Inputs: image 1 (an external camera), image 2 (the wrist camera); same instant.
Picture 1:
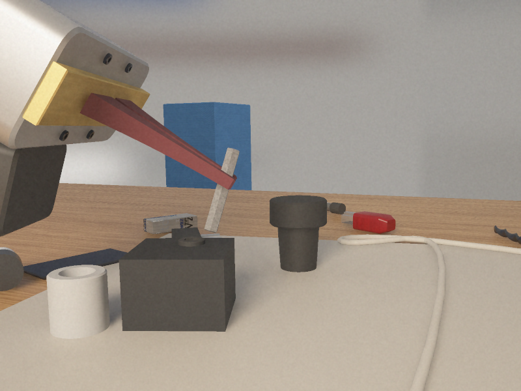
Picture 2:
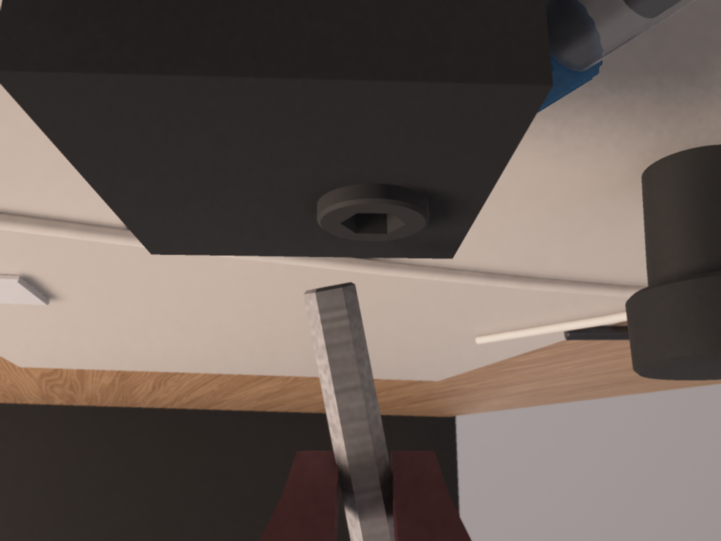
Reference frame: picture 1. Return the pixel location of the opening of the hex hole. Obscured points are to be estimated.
(191, 239)
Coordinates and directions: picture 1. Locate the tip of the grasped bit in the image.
(210, 231)
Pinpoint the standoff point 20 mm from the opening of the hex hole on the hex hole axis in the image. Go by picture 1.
(190, 197)
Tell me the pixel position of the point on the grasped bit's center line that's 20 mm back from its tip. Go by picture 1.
(222, 189)
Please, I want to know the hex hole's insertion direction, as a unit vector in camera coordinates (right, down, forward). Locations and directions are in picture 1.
[0.01, 0.99, 0.13]
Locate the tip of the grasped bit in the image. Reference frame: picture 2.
(328, 286)
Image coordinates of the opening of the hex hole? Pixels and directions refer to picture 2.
(372, 223)
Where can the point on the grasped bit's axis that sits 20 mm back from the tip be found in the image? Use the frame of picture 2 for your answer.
(358, 442)
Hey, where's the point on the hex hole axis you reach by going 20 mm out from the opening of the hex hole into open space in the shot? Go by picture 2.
(373, 403)
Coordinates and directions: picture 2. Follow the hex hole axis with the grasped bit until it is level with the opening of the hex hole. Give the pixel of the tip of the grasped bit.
(329, 250)
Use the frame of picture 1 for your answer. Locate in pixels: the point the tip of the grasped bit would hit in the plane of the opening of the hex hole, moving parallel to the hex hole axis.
(210, 241)
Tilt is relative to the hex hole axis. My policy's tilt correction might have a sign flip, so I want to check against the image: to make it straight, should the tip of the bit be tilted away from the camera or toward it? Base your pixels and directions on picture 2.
The tip should be tilted away from the camera.
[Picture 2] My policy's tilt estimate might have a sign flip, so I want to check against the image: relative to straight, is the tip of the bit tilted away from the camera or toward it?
The tip is tilted toward the camera.
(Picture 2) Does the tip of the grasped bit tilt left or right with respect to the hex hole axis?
left
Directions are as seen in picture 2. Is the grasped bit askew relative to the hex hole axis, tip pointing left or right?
left
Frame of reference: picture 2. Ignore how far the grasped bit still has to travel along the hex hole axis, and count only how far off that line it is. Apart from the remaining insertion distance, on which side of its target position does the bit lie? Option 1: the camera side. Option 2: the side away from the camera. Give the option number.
2
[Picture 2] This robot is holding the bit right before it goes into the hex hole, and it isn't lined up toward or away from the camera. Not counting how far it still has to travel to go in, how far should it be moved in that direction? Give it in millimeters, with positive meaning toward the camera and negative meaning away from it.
+9.7 mm
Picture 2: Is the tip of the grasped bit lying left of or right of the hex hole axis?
left
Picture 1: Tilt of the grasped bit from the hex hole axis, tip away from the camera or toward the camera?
toward
